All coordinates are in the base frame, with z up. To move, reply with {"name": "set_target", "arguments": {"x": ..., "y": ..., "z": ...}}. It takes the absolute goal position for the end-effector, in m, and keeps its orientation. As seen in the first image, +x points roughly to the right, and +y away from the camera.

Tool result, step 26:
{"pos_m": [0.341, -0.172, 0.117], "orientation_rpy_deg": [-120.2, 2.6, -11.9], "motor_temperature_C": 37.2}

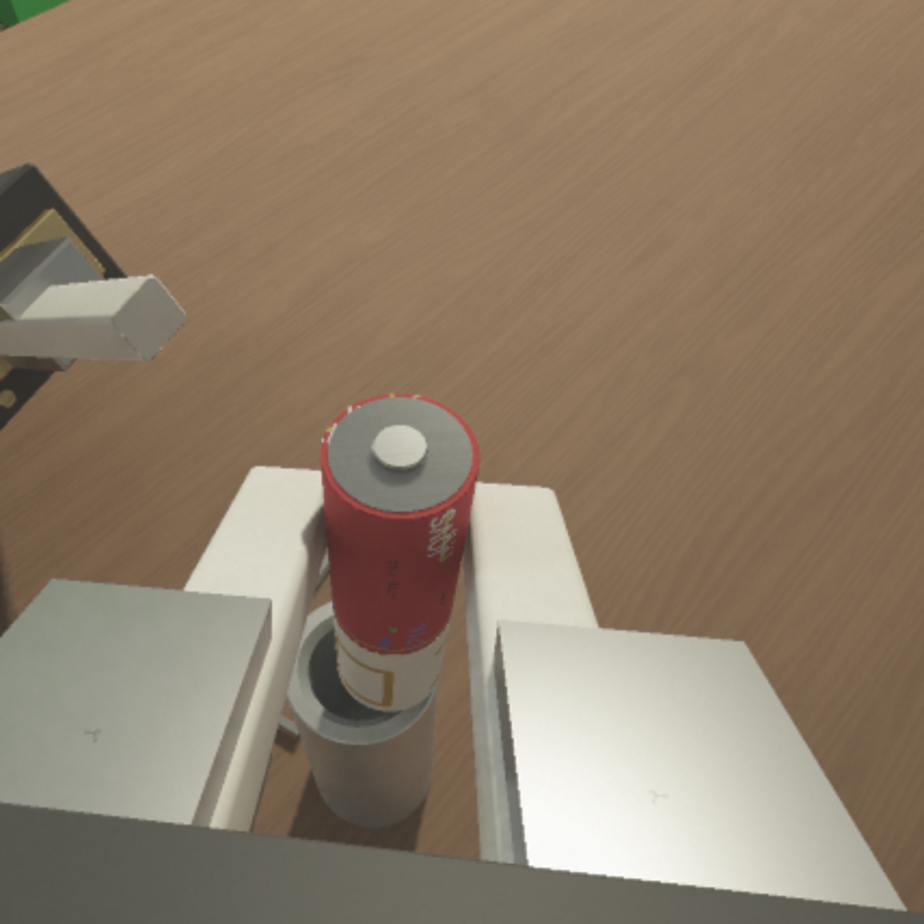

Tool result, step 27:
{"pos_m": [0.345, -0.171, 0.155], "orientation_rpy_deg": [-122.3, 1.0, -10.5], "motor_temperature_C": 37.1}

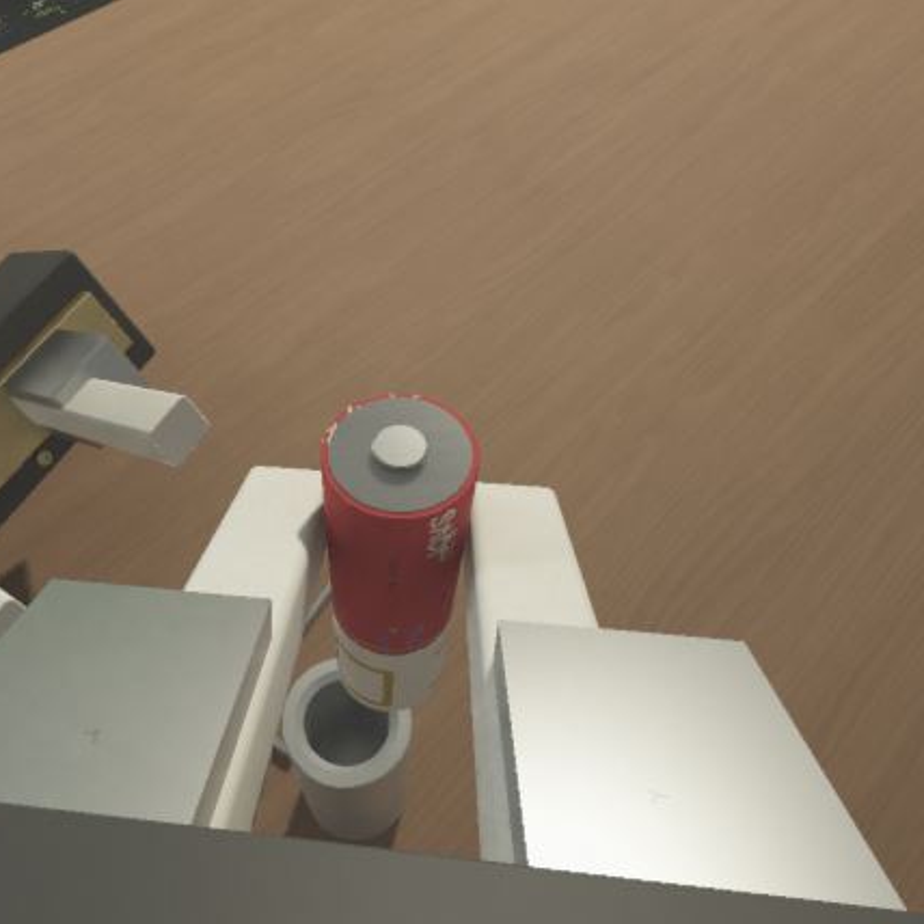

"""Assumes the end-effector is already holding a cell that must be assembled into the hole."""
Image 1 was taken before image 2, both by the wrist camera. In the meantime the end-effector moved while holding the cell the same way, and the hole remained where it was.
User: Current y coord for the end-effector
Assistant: -0.171

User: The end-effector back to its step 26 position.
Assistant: {"name": "set_target", "arguments": {"x": 0.341, "y": -0.172, "z": 0.117}}
